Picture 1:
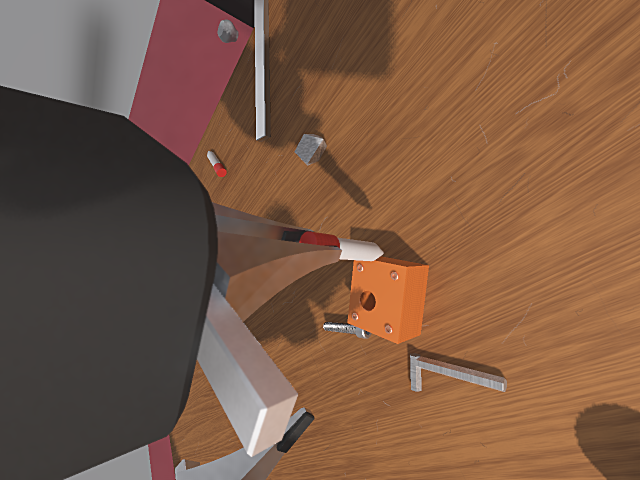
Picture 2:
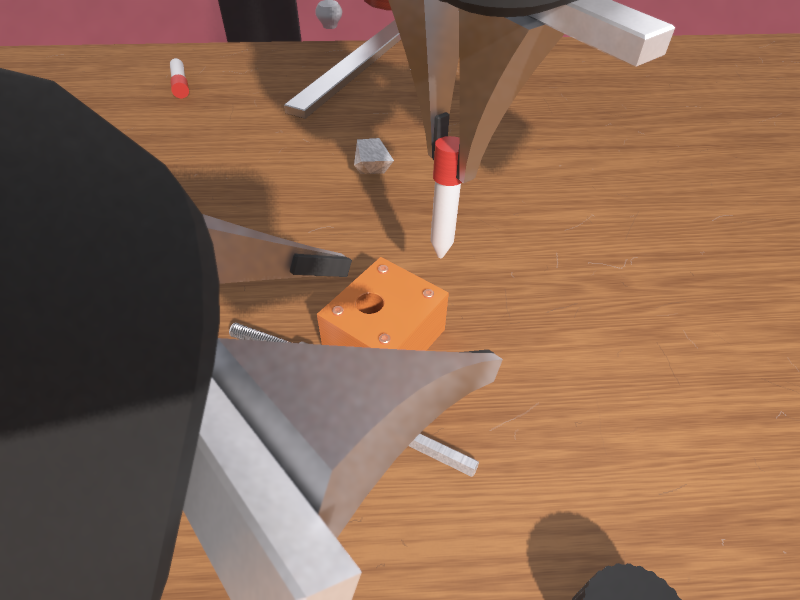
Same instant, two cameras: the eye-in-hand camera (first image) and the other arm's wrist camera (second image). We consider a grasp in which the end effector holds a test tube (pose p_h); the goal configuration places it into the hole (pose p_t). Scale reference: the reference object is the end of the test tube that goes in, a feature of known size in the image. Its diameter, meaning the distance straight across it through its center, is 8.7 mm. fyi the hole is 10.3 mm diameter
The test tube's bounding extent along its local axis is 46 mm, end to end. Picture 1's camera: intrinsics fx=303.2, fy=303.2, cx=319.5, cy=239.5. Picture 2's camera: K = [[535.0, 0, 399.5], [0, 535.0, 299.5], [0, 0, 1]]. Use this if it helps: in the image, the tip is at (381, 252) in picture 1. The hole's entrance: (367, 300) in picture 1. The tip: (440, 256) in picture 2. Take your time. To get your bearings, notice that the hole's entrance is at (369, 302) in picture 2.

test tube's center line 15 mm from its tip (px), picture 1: (361, 250)
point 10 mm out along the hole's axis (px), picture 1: (355, 303)
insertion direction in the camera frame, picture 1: [0.72, 0.02, 0.69]
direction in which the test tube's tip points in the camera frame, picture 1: [0.73, 0.09, 0.68]
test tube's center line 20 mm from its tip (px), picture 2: (444, 212)
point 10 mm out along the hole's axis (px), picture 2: (368, 284)
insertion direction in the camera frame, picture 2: [-0.01, 0.67, 0.74]
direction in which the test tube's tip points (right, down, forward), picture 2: [-0.02, 0.71, 0.70]
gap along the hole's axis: 0.98 cm
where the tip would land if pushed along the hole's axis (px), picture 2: (438, 274)
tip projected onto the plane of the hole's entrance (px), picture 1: (393, 252)

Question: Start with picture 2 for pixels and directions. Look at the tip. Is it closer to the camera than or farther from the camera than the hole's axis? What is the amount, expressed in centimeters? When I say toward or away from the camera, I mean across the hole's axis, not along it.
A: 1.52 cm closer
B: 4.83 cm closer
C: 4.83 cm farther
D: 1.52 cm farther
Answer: D

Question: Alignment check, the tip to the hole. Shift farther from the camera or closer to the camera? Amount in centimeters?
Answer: 1.52 cm closer

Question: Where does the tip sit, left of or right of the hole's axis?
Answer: right

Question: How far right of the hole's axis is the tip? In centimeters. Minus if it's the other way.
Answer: 2.61

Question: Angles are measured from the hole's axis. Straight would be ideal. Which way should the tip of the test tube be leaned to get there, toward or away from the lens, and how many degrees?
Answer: Away from the lens, 4°

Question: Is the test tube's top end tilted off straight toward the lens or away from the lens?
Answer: Away from the lens, 4 degrees.

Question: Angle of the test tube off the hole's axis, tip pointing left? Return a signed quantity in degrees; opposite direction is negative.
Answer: 1
